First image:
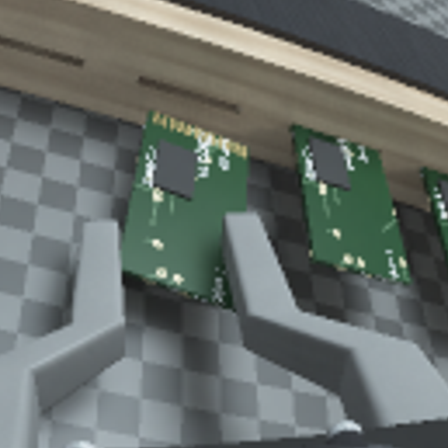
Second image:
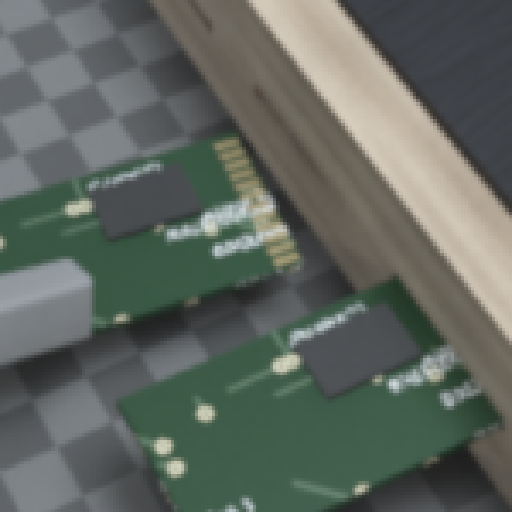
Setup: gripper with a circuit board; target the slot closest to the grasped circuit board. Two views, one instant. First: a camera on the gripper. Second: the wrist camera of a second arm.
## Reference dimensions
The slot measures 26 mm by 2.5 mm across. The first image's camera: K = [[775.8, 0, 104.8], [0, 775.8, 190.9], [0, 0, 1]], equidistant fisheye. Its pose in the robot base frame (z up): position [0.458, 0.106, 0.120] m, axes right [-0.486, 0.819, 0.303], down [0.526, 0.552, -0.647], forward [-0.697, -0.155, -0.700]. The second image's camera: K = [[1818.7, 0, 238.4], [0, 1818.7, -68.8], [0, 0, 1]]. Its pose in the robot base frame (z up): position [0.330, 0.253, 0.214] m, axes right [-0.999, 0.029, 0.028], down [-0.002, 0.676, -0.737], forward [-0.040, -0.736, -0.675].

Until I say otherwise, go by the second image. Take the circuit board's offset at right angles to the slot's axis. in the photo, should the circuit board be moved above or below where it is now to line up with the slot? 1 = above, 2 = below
1
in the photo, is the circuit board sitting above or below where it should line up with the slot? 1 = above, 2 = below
2
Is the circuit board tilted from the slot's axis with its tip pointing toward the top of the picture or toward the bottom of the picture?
Down
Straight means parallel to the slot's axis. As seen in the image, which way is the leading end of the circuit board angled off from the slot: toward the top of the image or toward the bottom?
bottom
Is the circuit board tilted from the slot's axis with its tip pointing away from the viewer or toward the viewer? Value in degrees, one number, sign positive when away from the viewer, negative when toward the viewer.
-4
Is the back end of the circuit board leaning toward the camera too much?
No
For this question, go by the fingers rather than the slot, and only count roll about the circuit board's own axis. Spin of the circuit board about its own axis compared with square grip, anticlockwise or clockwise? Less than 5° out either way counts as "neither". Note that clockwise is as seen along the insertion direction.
Clockwise
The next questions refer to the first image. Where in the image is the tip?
(198, 130)
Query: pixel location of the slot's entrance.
(190, 95)
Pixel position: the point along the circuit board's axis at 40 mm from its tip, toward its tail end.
(182, 260)
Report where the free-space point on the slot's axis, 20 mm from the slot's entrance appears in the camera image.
(192, 154)
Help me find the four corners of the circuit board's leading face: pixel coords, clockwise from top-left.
(149, 109), (248, 147), (245, 151), (146, 113)
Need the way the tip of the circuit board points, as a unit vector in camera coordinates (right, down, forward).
[0.17, -0.69, 0.70]
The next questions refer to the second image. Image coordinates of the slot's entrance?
(297, 145)
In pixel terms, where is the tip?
(268, 197)
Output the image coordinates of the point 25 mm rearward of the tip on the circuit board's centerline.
(102, 248)
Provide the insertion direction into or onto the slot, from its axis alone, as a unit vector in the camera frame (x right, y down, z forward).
[0.88, -0.31, 0.37]
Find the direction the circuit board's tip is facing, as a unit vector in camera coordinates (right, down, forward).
[0.92, -0.24, 0.29]
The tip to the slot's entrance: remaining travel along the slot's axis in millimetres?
7 mm
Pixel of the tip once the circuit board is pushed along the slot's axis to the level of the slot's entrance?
(307, 181)
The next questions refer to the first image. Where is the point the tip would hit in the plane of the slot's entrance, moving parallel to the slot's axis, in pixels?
(197, 112)
